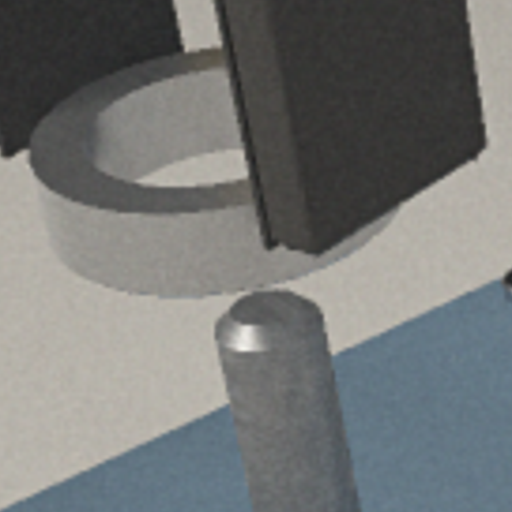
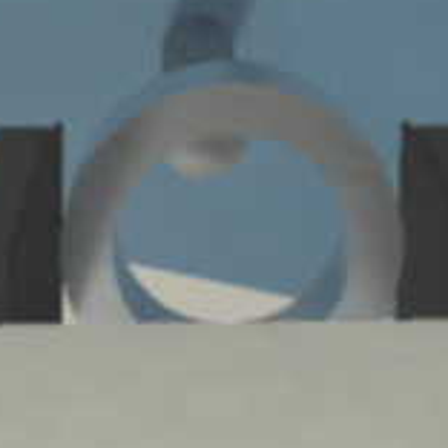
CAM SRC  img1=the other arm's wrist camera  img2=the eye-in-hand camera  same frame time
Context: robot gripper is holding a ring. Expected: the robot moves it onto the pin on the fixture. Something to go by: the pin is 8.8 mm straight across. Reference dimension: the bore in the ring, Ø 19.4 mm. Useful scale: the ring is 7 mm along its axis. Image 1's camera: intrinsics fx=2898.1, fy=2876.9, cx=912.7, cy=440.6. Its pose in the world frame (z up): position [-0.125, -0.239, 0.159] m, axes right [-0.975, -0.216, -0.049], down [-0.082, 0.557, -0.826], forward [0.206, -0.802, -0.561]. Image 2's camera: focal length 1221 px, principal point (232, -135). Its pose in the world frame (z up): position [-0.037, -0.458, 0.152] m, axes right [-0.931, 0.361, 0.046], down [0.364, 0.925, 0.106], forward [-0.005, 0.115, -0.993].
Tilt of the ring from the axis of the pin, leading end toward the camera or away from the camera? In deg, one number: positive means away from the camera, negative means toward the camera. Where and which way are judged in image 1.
0
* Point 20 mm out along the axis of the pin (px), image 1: (219, 86)
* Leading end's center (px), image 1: (229, 206)
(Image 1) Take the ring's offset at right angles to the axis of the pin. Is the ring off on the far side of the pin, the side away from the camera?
No
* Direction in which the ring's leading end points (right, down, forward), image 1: [0.05, 0.83, 0.56]
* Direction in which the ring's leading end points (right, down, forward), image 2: [-0.05, -0.11, 0.99]
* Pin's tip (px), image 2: (203, 138)
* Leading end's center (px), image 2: (228, 215)
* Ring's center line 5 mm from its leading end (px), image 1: (217, 150)
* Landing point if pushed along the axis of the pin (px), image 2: (223, 169)
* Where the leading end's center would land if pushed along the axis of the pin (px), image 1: (255, 330)
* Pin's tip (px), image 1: (265, 307)
